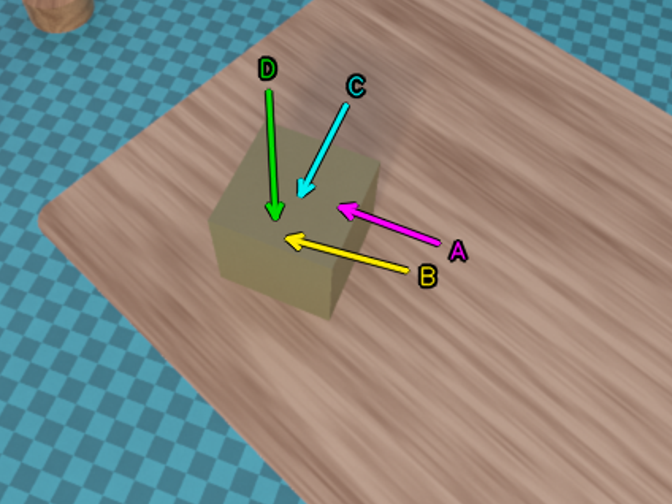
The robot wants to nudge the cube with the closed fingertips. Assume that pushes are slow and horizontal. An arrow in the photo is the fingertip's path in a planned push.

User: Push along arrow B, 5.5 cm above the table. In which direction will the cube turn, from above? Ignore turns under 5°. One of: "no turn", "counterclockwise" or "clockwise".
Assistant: clockwise

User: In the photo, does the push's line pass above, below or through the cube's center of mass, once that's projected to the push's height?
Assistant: Below it

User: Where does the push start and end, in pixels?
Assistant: From (406, 270) to (288, 238)
